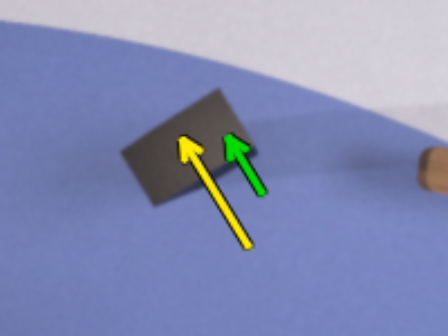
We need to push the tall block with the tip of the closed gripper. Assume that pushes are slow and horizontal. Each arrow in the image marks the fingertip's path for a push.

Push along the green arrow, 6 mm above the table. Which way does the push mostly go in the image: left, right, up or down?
up

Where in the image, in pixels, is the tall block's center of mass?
(208, 152)

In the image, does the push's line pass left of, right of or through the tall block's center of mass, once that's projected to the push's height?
Right of it

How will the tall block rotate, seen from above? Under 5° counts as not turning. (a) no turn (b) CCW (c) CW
b
